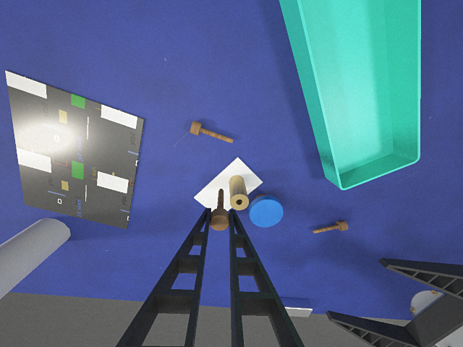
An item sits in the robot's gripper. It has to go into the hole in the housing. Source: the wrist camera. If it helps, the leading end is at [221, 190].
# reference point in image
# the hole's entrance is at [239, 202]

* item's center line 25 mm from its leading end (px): [220, 203]
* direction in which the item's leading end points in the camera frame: [-0.03, -0.41, 0.91]
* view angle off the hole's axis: 34°
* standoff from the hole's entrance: 2.9 mm
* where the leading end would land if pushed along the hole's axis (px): [221, 188]
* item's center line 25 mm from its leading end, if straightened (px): [220, 203]
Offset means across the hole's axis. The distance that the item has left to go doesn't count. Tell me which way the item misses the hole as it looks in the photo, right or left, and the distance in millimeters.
Left, 19.0 millimeters
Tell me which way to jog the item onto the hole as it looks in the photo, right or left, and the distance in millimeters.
Right, 19.0 millimeters
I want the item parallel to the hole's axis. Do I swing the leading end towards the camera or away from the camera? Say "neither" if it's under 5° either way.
neither
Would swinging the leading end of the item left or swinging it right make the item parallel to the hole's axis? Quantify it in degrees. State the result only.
0°
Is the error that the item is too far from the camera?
No
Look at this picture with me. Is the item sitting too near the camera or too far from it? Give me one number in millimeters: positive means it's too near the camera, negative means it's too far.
+18.5 mm
